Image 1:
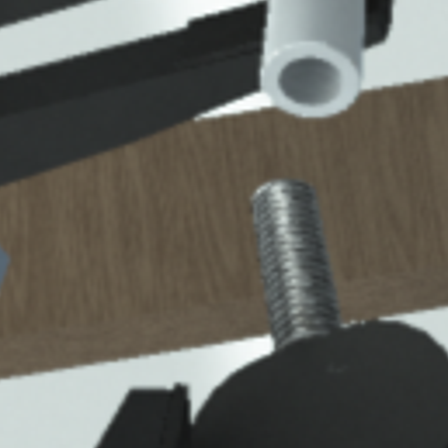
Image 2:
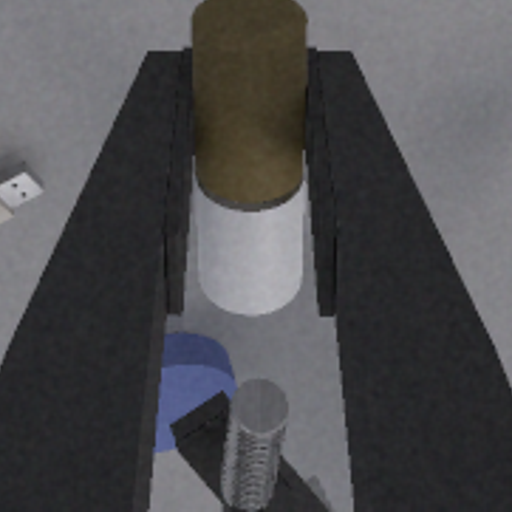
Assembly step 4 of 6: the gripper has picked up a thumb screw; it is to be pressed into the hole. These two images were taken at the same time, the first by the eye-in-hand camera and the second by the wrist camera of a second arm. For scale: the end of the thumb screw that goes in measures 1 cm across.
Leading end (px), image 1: (283, 199)
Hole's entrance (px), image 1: (310, 82)
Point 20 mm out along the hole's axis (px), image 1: (303, 169)
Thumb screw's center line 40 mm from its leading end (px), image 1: (325, 432)
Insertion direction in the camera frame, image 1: [0.07, -0.69, 0.72]
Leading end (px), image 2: (260, 405)
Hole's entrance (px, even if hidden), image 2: (250, 275)
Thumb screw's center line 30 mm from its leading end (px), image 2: (246, 490)
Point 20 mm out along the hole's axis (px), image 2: (250, 364)
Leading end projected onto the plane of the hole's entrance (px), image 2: (260, 285)
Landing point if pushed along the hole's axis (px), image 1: (295, 78)

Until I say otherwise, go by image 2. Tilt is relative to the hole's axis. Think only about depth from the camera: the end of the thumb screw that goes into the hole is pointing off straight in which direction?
Toward the camera

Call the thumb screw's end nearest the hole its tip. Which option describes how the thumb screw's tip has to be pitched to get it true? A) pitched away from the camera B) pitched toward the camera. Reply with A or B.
A

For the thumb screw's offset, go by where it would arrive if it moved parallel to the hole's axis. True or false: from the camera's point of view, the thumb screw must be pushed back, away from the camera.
True

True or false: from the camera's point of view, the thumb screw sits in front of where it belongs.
True

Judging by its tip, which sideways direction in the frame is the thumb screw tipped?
Right

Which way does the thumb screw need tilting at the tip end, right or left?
Left

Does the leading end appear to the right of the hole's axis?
Yes

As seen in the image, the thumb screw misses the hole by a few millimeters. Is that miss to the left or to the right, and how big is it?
To the right, 1.6 mm
